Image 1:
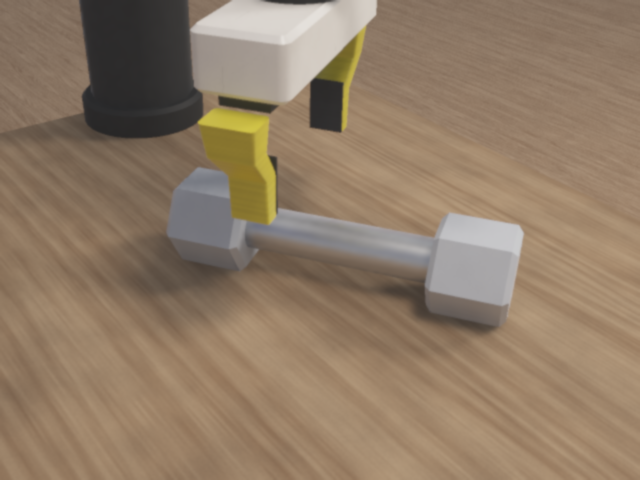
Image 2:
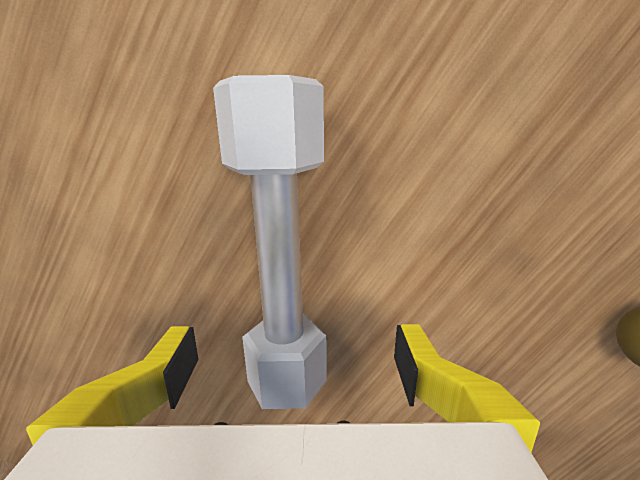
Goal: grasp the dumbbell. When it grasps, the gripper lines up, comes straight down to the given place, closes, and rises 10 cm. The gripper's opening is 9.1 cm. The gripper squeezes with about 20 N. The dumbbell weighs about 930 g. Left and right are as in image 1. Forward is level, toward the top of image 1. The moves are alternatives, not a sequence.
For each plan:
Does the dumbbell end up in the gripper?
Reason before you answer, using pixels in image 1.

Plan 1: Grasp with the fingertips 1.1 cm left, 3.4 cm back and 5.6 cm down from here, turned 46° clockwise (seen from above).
Open fingertips: [181, 321] and [352, 278]
Their height above the table: 1.3 cm
Way in: a finger hits the dumbbell at [364, 231].
Answer: No

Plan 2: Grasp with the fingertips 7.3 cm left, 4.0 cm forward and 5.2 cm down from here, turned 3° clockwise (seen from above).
Open fingertips: [122, 253] and [208, 179]
Their height above the table: 1.7 cm
Way in: clear.
Between the pads: nothing. They close 0.2 cm to the side of it.
Answer: No

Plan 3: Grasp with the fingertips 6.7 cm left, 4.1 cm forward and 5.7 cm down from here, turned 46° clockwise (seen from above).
Open fingertips: [99, 237] and [253, 205]
Their height above the table: 1.2 cm
Way in: clear.
The fingers overlap it by 3.3 cm from their tips.
They meet a corner or a slope.
That's too steep for friction to hold.
Answer: No

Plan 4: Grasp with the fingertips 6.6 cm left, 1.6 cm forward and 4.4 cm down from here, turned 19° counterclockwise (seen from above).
Open fingertips: [158, 271] and [185, 183]
Their height above the table: 2.5 cm
Way in: clear.
The fingers overlap it by 2.0 cm from their tips.
They meet a corner or a slope.
That's too steep for friction to hold.
Answer: No

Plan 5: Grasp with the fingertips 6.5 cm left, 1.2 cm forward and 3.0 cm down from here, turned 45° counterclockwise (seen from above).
Open fingertips: [149, 168] and [198, 248]
Their height above the table: 3.9 cm
Way in: clear.
The fingers overlap it by 0.6 cm from their tips.
They meet a corner or a slope.
That's too steep for friction to hold.
Answer: No

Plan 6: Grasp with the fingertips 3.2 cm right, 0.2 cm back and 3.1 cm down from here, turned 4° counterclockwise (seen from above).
Open fingertips: [336, 271] and [375, 182]
Their height above the table: 3.9 cm
Way in: clear.
Between the pads: nothing. They close 0.4 cm short of it.
Answer: No

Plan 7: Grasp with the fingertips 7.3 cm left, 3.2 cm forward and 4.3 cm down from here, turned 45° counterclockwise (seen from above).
Open fingertips: [144, 171] and [190, 247]
Their height above the table: 2.6 cm
Way in: clear.
The fingers overlap it by 1.9 cm from their tips.
They only catch its edge, so the first finger pushes it aside.
Answer: No
